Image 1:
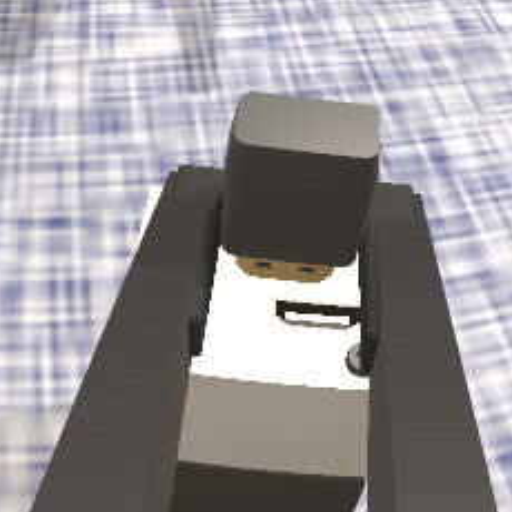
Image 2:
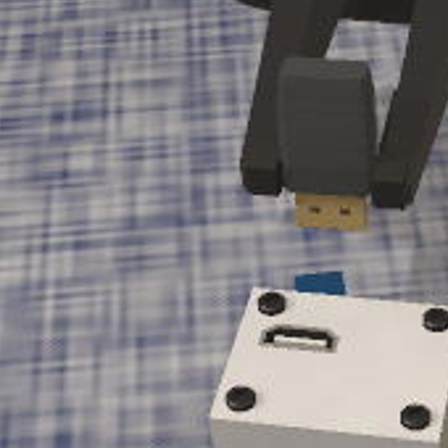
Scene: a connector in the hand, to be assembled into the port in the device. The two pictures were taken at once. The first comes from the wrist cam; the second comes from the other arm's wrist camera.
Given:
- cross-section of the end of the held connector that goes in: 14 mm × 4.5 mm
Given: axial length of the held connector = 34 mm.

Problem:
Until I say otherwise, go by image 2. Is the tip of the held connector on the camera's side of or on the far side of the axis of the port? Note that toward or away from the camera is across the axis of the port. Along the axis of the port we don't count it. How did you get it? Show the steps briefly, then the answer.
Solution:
Image 2: tip at [333, 223], port at [299, 337]
Image 1: tip at [284, 268], port at [317, 315]
Let g be the gap along the axis, d the offset away from image 2's camera, and s the offset to the right in image 2
s ≈ 8.8 mm
In image 2 it looks 22.6 mm out along the axis: 0.74 g + 0.68 d - 0.01 s = 22.6
In image 1 it looks 6.1 mm out along the axis: 0.56 g - 0.78 d - 0.29 s = 6.1
Solving: g = 24.6 mm, d = 6.6 mm
Answer: far side
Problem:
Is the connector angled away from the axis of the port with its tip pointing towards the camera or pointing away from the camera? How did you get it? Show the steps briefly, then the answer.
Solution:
Tip at [333, 223]
30 mm back along its center line: [325, 86]
If it were straight, that would be at [325, 97]
The difference has a component of 11.3 px away from the camera
At about 3.03 px/mm, that's 11.3 / 3.03 = 3.7 mm
Its upper end leans asin(3.7 / 30) = 7° that way, so its tip points towards the camera
Answer: towards
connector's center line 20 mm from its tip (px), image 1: [297, 192]
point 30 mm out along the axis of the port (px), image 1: [337, 206]
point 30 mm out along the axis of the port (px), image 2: [289, 226]
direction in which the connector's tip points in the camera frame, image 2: [0.01, 0.75, 0.67]
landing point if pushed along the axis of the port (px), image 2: [339, 314]
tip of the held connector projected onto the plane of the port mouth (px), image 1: [274, 352]
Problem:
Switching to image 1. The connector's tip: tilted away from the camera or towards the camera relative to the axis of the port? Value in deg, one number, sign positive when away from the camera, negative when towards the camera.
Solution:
+7
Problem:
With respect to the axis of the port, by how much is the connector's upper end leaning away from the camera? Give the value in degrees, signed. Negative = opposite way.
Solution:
-7
